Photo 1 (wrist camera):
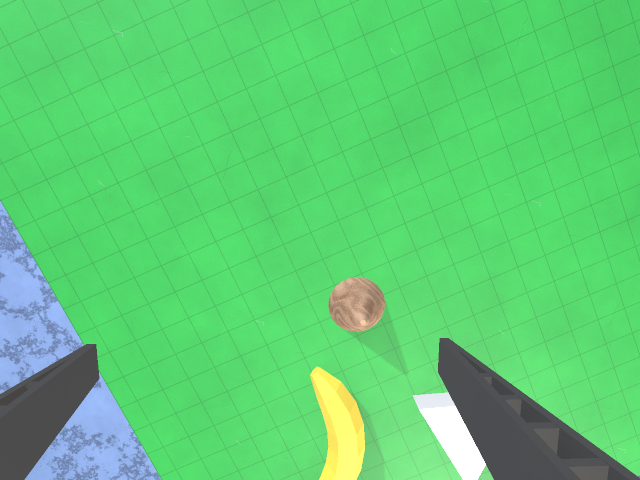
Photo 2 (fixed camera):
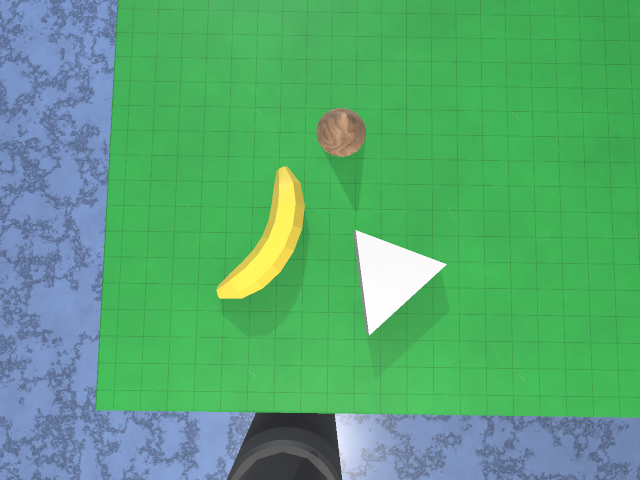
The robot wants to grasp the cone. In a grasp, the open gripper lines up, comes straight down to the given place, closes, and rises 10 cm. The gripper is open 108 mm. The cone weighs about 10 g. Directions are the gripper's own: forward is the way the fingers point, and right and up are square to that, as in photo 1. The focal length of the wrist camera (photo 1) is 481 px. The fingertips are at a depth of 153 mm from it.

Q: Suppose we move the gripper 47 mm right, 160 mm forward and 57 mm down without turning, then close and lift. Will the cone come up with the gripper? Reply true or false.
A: false

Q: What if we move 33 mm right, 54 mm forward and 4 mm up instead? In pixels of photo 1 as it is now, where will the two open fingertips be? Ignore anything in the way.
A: (229, 295) and (480, 291)

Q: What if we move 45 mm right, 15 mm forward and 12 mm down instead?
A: (248, 372) and (548, 367)

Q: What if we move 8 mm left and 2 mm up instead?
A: (70, 357) and (413, 351)

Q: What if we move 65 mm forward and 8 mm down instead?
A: (159, 314) and (397, 311)

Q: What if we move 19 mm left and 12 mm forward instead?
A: (53, 346) and (372, 341)

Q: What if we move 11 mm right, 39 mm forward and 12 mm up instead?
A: (164, 287) and (438, 284)

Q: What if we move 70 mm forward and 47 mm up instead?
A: (154, 192) and (399, 191)
